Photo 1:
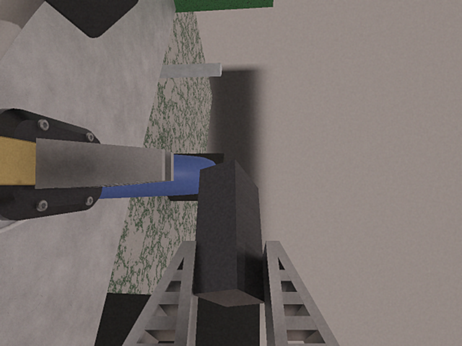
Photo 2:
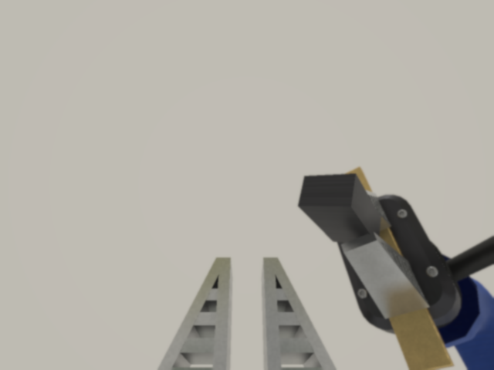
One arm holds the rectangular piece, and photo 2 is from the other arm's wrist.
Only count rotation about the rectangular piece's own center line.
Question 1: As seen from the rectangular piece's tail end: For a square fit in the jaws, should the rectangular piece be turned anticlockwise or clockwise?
clockwise
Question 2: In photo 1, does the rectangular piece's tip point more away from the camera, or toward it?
away
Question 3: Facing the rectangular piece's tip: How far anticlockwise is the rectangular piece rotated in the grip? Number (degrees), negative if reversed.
-26.3
